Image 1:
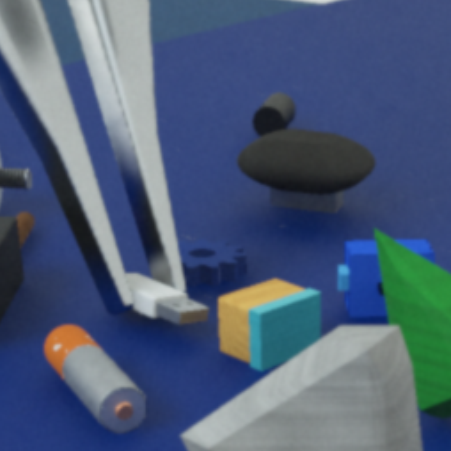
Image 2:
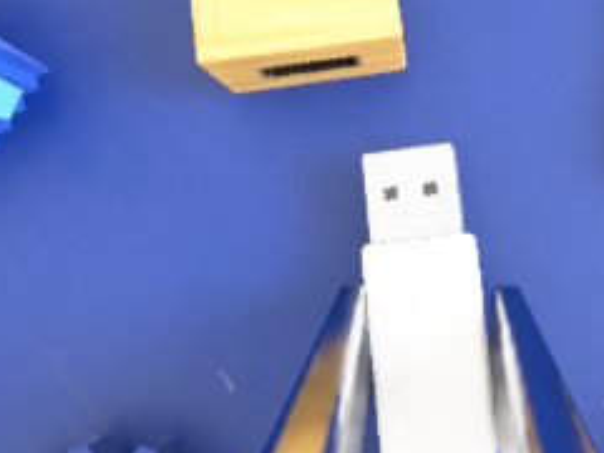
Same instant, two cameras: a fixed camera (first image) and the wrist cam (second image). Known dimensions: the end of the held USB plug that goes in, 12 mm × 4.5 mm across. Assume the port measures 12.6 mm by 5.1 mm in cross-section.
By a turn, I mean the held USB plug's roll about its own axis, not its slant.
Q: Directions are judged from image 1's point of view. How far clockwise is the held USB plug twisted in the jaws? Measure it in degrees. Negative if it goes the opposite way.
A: 9
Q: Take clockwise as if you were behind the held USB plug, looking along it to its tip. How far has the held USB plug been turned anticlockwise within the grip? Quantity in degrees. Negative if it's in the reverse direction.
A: 9
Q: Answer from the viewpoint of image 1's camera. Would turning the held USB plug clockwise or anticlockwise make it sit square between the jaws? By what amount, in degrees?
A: anticlockwise, 9 deg
